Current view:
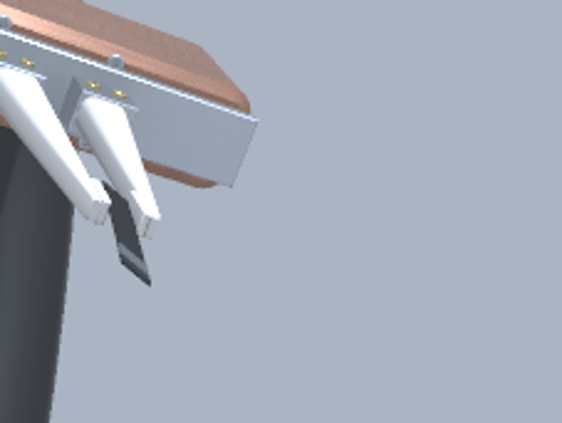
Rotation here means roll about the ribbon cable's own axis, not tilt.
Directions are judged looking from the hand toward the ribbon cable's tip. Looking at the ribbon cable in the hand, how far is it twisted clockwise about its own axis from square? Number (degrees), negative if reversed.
-24

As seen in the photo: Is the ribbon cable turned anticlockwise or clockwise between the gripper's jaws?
clockwise
